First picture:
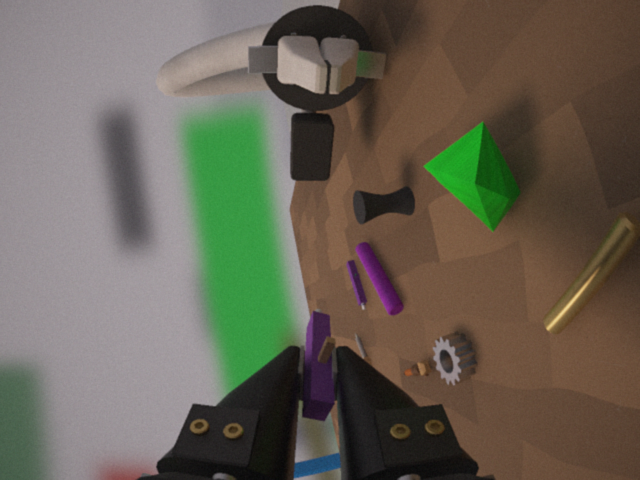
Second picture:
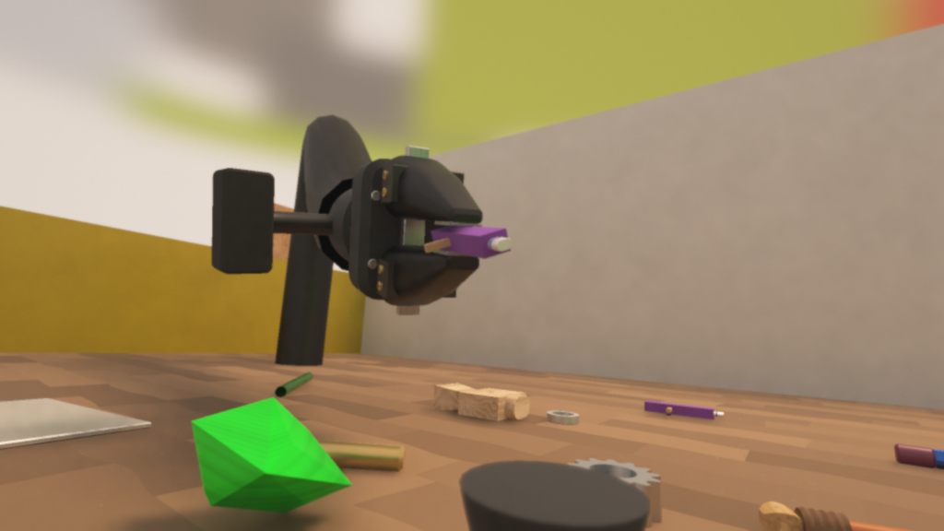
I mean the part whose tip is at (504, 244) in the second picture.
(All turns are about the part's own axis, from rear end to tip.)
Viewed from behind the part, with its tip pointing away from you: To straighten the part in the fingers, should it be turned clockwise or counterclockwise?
counterclockwise
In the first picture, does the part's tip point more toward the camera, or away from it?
away
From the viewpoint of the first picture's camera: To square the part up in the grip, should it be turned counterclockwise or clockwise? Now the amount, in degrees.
18.2 degrees counterclockwise
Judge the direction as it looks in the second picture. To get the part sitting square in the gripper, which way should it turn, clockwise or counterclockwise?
clockwise
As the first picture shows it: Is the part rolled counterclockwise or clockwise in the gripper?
clockwise
